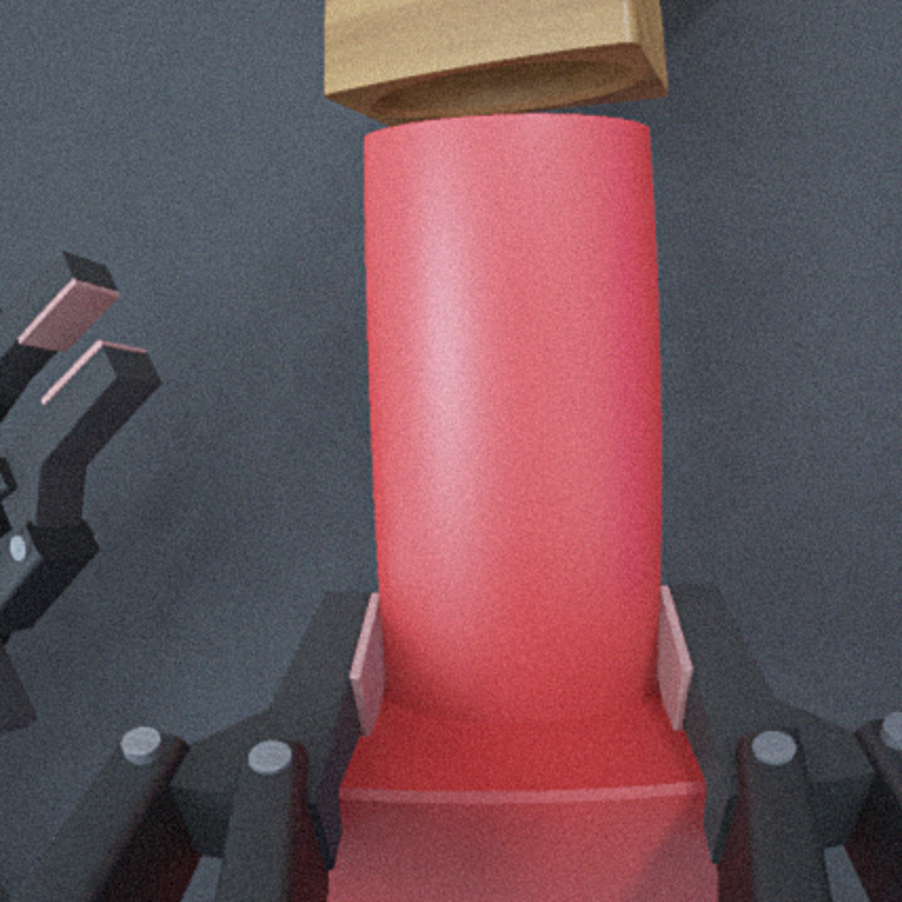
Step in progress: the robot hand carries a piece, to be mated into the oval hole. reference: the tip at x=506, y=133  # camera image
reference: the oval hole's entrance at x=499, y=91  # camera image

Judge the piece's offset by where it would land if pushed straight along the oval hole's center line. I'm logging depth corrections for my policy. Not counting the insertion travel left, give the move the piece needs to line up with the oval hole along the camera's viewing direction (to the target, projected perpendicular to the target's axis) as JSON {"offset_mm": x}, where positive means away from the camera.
{"offset_mm": 5}

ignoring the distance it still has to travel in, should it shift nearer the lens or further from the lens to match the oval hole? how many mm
further from the lens, 5 mm

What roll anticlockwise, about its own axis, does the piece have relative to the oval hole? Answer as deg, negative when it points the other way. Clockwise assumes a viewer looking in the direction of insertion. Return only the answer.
-20

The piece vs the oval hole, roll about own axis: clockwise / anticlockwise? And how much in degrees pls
20° clockwise

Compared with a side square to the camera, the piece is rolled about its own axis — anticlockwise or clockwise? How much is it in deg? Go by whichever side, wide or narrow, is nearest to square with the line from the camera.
0°

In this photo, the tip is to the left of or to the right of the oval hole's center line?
Right

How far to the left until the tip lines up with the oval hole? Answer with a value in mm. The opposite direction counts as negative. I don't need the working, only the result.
1
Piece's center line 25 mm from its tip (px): x=513, y=317
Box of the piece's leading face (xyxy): [364, 114, 648, 150]
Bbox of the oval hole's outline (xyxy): [376, 63, 633, 116]
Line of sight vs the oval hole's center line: 72°

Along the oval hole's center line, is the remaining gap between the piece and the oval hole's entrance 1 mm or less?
No
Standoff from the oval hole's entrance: 8 mm
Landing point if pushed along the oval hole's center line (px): x=504, y=79
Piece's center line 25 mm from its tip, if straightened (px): x=513, y=317
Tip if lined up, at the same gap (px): x=501, y=143
